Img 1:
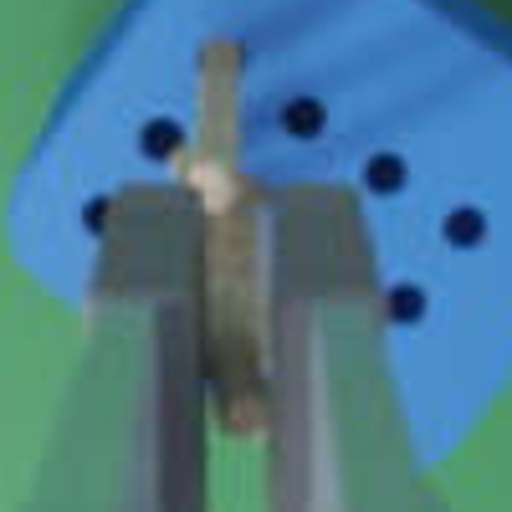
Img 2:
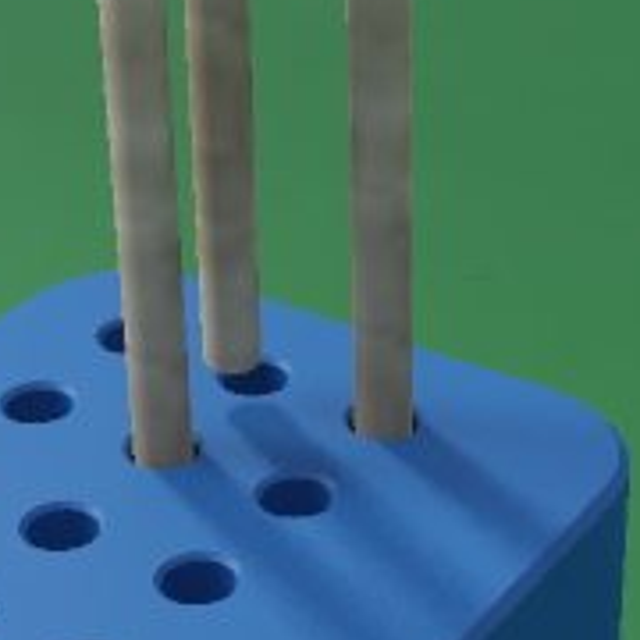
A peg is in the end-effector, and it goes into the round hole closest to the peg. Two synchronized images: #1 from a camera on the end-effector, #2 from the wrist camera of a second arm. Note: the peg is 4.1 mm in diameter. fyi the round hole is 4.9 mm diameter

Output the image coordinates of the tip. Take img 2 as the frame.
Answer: [232, 362]
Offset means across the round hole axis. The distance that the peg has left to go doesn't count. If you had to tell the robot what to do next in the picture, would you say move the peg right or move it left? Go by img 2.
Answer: I'd say move it right.
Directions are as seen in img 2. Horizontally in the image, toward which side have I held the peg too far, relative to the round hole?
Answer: The left.
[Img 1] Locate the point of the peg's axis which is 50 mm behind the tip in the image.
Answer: [224, 320]
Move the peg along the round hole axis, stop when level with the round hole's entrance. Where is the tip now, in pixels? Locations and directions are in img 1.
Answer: [190, 153]
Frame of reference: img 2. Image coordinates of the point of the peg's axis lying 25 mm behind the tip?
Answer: [219, 51]
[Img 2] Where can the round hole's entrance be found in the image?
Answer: [255, 375]
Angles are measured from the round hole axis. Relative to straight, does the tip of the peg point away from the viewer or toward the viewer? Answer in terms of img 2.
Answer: away
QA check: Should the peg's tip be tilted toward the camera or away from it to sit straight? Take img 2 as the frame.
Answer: The tip should be tilted 5° toward the camera.
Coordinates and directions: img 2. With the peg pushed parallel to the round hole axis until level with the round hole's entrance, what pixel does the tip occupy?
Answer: [234, 398]
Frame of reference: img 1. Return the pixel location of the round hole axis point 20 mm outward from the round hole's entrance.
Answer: [153, 191]
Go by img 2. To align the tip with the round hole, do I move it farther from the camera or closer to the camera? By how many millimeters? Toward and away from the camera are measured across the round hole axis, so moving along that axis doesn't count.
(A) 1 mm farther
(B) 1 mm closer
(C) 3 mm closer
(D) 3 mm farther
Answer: D
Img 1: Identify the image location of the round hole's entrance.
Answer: [162, 139]
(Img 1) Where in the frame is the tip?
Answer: [189, 160]
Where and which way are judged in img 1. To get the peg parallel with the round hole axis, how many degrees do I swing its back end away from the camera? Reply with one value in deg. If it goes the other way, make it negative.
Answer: 1
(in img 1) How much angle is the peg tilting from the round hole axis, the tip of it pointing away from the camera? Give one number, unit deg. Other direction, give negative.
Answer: 1
